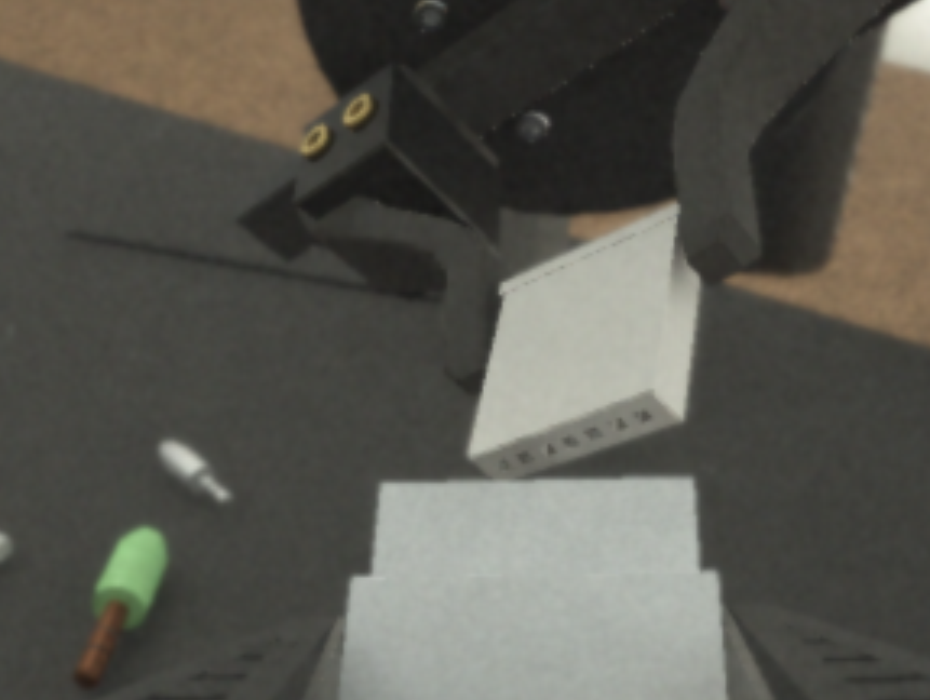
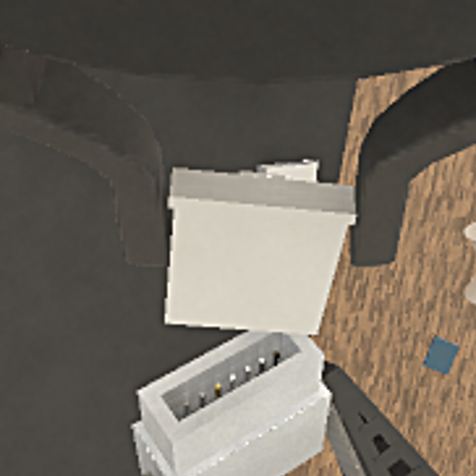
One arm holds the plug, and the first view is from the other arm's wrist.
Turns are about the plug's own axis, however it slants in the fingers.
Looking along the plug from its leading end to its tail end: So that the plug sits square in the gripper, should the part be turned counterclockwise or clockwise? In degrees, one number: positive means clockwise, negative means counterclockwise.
0
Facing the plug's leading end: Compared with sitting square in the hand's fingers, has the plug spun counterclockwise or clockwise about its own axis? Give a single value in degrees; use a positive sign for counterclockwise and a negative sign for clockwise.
0
